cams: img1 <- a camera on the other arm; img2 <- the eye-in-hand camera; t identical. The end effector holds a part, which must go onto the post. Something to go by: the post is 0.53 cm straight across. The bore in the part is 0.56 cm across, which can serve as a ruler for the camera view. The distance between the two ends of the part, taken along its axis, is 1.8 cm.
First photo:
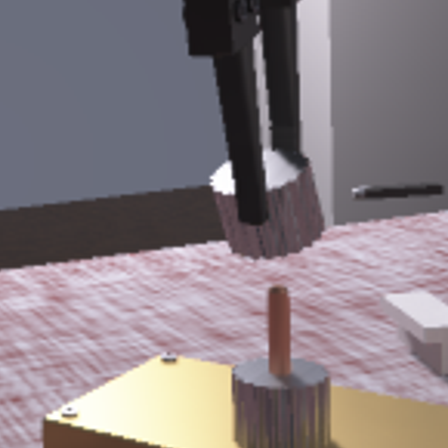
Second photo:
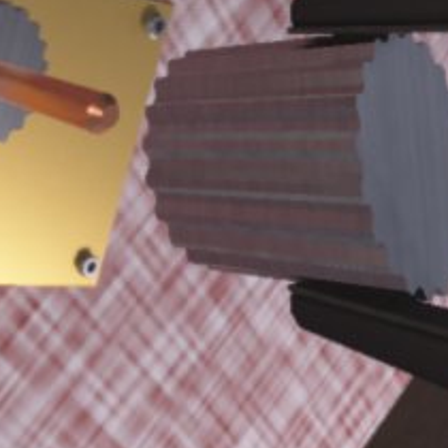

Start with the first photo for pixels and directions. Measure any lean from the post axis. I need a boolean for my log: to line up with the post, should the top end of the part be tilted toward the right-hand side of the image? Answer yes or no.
yes
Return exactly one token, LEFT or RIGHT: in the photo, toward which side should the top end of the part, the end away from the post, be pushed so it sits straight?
RIGHT
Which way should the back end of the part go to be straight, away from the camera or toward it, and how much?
Away from the camera, 15 degrees.
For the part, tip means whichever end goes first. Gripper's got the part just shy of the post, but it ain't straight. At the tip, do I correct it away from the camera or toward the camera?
Toward
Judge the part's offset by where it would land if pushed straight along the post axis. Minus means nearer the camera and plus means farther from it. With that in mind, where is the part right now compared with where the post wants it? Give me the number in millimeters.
+1 mm
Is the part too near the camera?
No
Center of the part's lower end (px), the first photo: [276, 235]
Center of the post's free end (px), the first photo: [277, 286]
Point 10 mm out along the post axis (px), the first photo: [276, 245]
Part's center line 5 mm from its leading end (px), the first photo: [271, 217]
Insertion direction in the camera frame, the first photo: [0.07, 0.99, 0.15]
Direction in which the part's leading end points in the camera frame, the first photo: [0.32, 0.89, 0.34]
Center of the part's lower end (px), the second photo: [208, 157]
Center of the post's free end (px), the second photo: [110, 116]
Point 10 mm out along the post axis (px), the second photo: [186, 141]
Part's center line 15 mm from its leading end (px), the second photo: [382, 160]
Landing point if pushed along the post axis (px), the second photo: [111, 124]
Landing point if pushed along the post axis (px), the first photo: [277, 285]
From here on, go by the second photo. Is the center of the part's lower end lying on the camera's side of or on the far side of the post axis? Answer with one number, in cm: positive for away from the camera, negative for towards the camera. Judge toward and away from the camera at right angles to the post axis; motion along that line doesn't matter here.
0.1
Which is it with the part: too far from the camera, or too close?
Too far from the camera, 1 mm.
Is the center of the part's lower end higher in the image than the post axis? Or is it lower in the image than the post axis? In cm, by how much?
Lower, 0.1 cm
